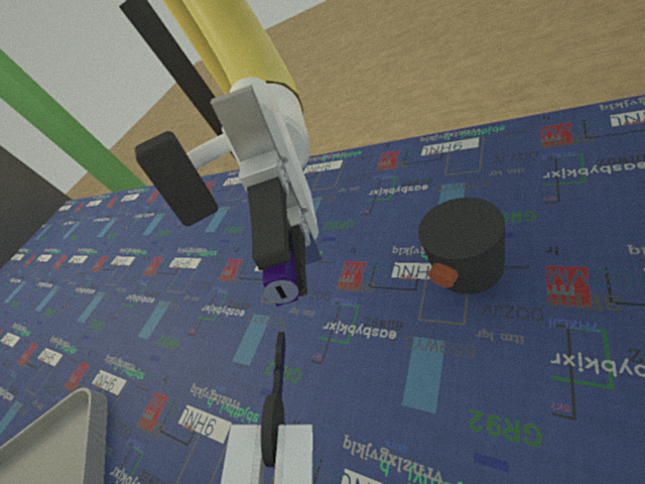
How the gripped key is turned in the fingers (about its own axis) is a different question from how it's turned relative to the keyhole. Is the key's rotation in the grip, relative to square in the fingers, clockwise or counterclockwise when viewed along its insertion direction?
Counterclockwise

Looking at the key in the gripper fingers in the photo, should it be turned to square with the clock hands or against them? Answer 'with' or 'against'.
with

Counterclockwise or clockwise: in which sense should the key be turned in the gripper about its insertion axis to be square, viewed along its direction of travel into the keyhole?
Clockwise

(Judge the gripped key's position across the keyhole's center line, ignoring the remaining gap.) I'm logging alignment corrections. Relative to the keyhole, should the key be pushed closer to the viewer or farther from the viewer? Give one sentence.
It should be pushed closer to the viewer.

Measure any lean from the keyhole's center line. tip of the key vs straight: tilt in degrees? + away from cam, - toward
-3°

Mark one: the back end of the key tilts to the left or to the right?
left

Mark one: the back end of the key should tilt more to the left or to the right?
right

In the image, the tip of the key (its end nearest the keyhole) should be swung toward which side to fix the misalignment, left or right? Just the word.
left

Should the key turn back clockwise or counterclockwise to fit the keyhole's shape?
counterclockwise

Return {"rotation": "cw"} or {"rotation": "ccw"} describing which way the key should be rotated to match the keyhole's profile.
{"rotation": "ccw"}

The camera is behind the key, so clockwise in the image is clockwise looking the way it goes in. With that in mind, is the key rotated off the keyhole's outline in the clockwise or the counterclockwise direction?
It's rotated off in the clockwise direction.
